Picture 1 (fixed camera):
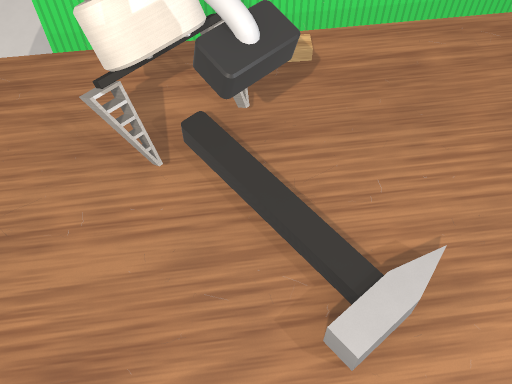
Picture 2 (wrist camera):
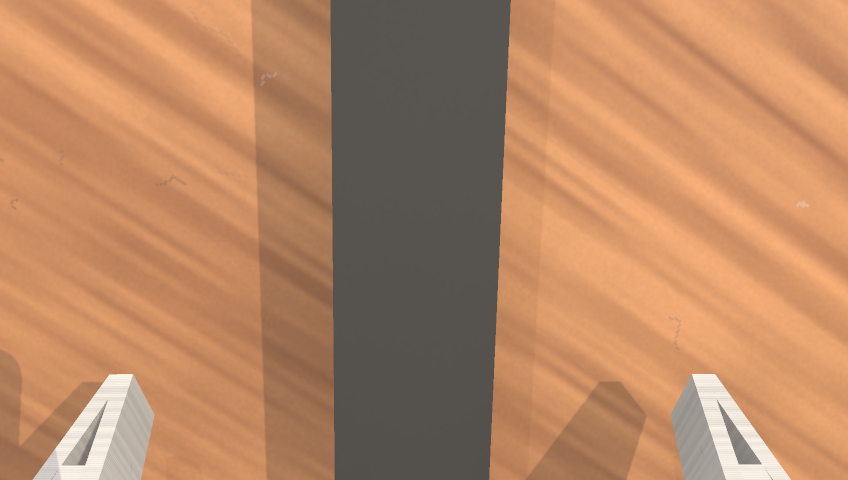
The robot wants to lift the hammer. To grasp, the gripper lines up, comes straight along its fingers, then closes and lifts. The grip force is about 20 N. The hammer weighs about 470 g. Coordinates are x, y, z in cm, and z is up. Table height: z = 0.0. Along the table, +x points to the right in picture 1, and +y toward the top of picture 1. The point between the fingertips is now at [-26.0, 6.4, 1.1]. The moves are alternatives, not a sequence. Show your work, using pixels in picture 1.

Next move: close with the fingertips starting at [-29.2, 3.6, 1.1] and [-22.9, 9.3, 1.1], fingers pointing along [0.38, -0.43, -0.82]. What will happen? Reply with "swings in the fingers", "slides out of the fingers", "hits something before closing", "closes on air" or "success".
Open fingertips: [159, 162] and [242, 107]
Their height above the table: 1.1 cm
Way in: clear.
The fingers overlap it by 1.5 cm from their tips.
Width at the pads: 2.3 cm
Once gripped, the pads press on it head-on.
Weight: about 470 g
Center of mass: [368, 294]
That's more twist than the pads can resist.
Answer: swings in the fingers

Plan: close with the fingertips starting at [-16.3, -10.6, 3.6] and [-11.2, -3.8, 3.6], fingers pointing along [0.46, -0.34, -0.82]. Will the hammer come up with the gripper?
Open fingertips: [347, 329] and [414, 229]
Their height above the table: 3.6 cm
Way in: clear.
Between the pads: nothing. They close 0.7 cm short of it.
Answer: No
